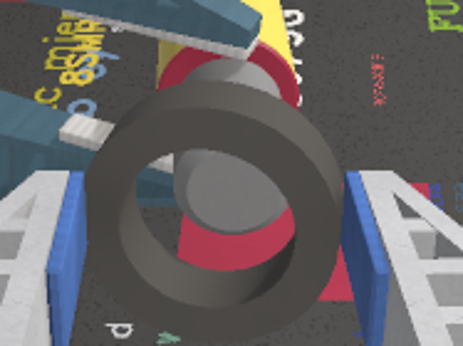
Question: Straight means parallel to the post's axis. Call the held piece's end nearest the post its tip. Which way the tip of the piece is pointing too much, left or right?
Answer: It points too much to the right.

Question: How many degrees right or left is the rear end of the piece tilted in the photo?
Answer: 10.4° left.

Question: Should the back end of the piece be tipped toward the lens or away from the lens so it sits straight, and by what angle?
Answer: Away from the lens, 5.2°

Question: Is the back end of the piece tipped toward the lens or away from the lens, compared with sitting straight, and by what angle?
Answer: Toward the lens, 5.2°

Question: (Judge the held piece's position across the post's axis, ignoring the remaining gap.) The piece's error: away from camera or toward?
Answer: Toward the camera.

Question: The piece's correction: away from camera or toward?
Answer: Away from the camera.

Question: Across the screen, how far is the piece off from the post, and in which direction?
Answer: 2 mm to the left
